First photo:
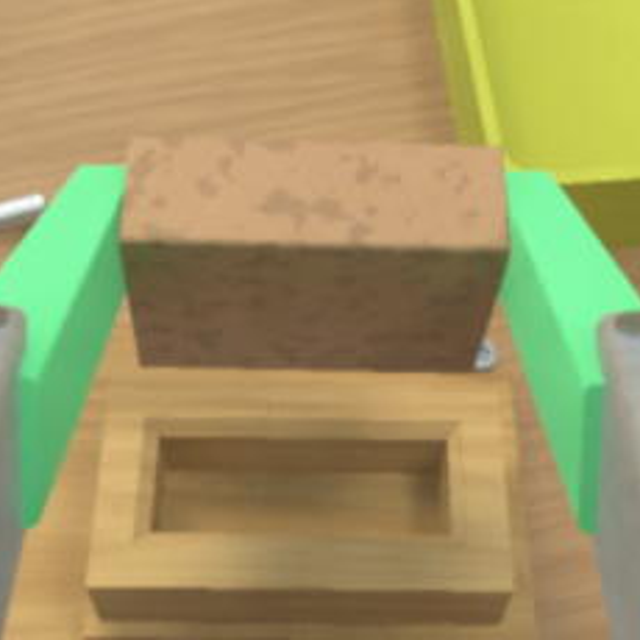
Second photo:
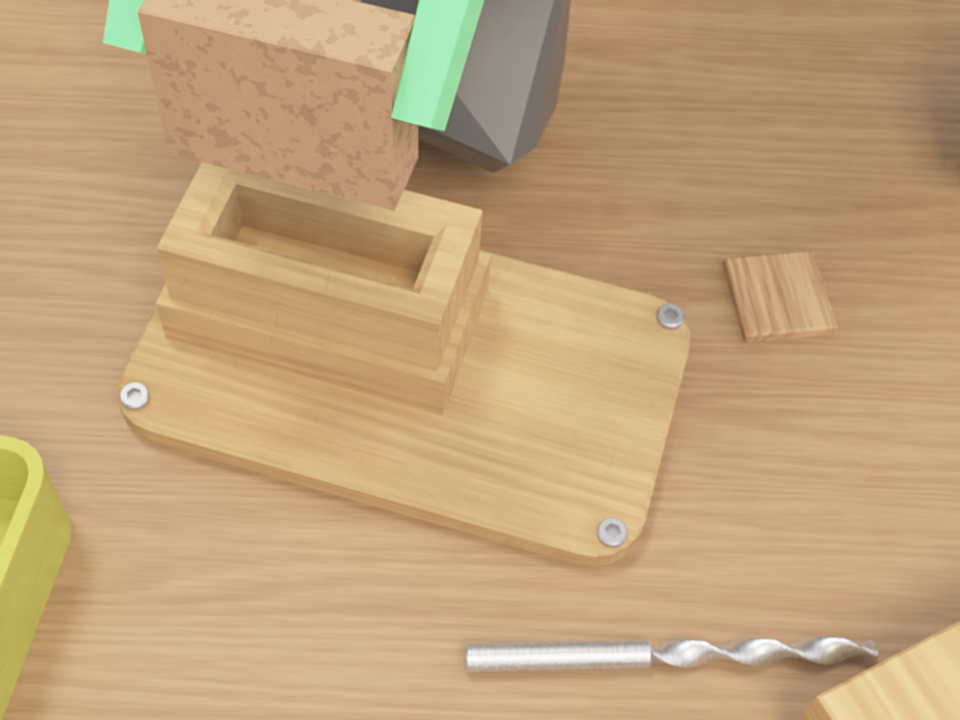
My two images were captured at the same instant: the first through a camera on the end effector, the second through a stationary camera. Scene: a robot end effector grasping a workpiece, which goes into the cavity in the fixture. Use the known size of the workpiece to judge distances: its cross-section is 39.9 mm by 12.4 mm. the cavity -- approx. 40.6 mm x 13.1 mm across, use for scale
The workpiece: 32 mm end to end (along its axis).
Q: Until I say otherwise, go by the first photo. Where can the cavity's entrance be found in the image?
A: (302, 479)
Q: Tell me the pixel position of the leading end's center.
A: (307, 323)
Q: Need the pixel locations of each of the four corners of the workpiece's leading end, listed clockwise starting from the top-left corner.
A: (149, 273), (466, 280), (472, 375), (139, 368)
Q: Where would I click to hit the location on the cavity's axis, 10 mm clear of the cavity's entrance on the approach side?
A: (303, 452)
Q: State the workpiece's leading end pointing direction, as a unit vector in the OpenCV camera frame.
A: [-0.04, 0.63, 0.77]
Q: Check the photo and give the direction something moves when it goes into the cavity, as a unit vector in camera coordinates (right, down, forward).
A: [-0.03, 0.65, 0.76]
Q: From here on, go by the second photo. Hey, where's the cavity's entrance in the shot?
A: (321, 229)
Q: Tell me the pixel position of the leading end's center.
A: (294, 156)
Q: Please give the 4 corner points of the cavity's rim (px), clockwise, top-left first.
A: (234, 177), (434, 229), (413, 283), (208, 228)
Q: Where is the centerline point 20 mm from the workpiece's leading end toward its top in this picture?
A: (284, 71)
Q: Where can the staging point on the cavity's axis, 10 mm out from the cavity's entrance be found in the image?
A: (319, 196)
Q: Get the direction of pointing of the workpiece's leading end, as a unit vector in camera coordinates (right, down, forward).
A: [-0.03, 0.55, 0.83]
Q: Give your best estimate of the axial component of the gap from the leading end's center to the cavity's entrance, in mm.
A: 30.3
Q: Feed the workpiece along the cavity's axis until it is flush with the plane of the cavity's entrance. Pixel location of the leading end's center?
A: (305, 262)
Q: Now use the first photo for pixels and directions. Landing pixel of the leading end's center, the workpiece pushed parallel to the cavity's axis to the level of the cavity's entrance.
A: (305, 419)
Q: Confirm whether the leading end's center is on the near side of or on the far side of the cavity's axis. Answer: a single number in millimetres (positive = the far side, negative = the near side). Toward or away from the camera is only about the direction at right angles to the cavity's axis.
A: 8.3
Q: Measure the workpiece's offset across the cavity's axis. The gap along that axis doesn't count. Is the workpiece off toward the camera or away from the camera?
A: away from the camera
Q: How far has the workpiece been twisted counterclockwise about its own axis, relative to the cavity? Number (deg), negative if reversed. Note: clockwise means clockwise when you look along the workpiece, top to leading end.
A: 0
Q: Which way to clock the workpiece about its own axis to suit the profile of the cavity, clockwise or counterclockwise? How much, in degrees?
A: 0°
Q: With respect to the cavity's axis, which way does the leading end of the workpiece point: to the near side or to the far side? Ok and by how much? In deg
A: 1° to the far side
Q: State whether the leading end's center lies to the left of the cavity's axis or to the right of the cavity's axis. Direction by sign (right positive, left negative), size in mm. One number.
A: 0.2
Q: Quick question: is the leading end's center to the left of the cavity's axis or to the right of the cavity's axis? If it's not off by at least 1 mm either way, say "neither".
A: neither
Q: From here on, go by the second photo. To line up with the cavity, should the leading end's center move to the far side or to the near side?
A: Far side
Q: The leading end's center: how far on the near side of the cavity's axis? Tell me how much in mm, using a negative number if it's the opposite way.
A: 7.5
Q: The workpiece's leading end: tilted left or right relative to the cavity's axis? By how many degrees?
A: 0°
